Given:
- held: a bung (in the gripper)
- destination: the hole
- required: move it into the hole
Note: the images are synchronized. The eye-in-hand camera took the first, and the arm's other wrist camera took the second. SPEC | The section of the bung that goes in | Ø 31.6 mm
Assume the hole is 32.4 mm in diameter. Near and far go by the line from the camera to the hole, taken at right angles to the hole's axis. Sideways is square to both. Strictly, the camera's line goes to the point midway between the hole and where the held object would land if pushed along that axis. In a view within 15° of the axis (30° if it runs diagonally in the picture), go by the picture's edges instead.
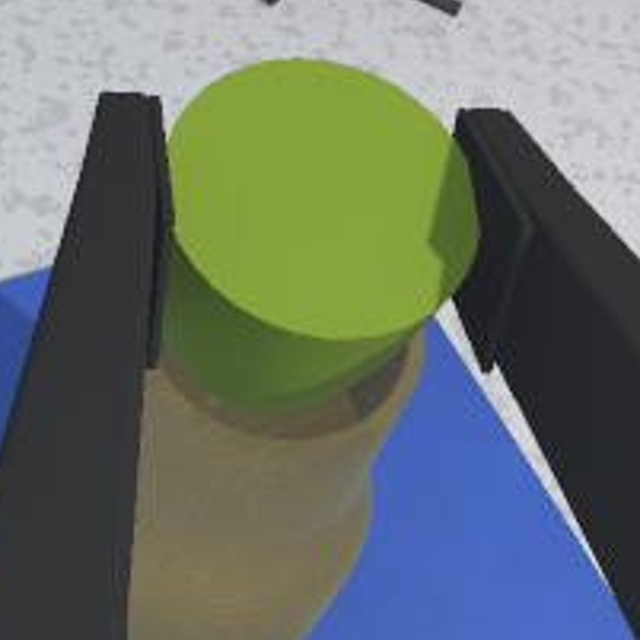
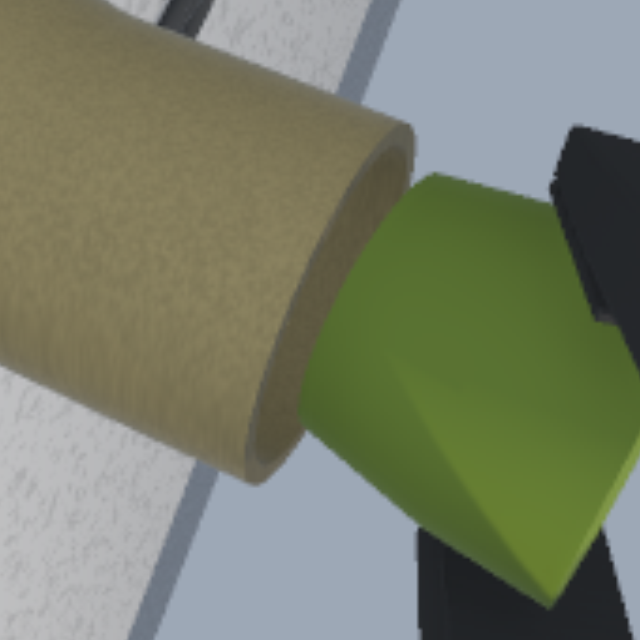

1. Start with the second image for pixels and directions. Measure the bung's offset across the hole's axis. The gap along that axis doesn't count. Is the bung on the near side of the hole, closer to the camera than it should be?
Yes

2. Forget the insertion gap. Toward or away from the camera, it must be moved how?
Away from the camera

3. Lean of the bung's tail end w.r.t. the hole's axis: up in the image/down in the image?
Down

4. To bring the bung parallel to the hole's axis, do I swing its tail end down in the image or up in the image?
Up

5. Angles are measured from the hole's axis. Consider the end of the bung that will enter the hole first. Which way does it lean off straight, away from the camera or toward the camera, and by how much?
Away from the camera, 4°

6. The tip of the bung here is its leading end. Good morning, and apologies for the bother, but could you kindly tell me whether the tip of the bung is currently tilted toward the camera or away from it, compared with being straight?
Away
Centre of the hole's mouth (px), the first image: (280,321)
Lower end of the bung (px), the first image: (266,310)
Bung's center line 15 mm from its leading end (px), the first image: (296,248)
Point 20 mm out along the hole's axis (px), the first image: (313,224)
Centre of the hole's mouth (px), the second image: (334,306)
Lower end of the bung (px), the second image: (375,301)
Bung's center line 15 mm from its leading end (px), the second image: (520,378)
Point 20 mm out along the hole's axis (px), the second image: (534,391)
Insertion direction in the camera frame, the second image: [-0.90, -0.37, 0.25]
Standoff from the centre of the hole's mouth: 3.6 mm
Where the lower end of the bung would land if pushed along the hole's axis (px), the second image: (339,286)
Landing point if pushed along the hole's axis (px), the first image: (261,326)

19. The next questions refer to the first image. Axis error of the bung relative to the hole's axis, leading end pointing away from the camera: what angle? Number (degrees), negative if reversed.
4

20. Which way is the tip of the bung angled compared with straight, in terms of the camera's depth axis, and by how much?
Away from the camera, 4°
